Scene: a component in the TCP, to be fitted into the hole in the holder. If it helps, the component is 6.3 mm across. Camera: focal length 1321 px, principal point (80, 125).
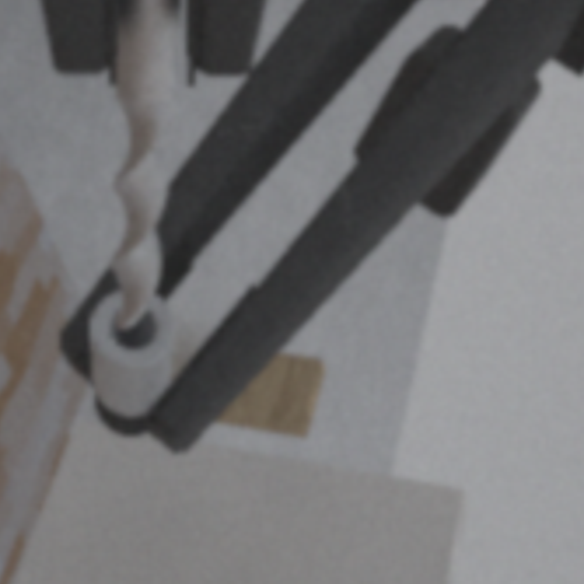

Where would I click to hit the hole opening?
(132, 326)
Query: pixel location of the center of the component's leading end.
(132, 311)
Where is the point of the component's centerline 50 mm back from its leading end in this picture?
(147, 45)
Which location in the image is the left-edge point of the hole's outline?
(108, 325)
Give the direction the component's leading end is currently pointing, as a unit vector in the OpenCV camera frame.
[0.00, 0.65, 0.76]
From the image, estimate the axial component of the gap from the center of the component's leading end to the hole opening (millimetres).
9 mm
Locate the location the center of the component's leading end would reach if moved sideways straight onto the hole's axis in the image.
(133, 300)
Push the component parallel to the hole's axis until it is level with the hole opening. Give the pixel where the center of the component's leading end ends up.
(131, 337)
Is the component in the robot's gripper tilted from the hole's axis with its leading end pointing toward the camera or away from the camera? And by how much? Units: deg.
Toward, 10.2°
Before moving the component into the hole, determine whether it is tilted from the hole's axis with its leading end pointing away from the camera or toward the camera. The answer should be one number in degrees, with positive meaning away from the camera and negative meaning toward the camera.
-10.2
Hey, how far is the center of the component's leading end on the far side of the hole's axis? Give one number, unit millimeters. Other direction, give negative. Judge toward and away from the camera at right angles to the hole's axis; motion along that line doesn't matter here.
-2
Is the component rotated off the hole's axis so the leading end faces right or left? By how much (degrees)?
Left, 1.2°
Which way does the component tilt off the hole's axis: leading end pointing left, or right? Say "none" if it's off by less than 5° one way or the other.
none
